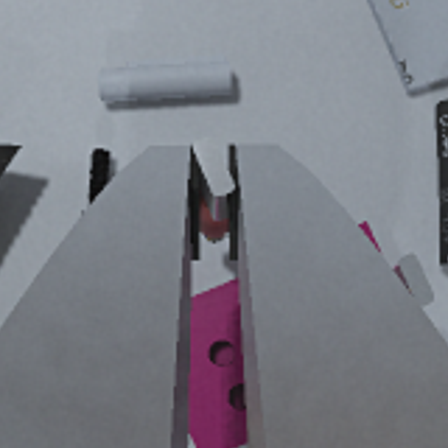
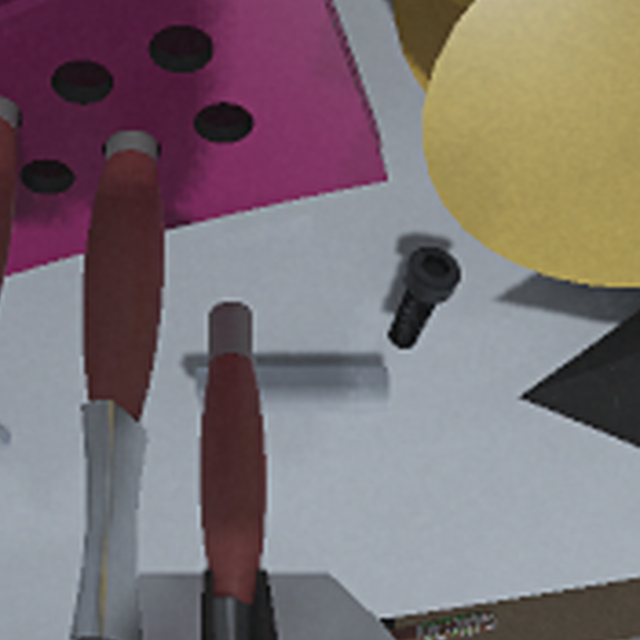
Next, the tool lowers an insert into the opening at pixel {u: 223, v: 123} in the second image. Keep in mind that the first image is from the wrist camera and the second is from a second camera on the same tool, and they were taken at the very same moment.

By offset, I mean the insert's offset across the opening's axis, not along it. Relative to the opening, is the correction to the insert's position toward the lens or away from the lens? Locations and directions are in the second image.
Toward the lens
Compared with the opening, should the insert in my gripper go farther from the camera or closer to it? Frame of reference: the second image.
It should go closer to the camera.
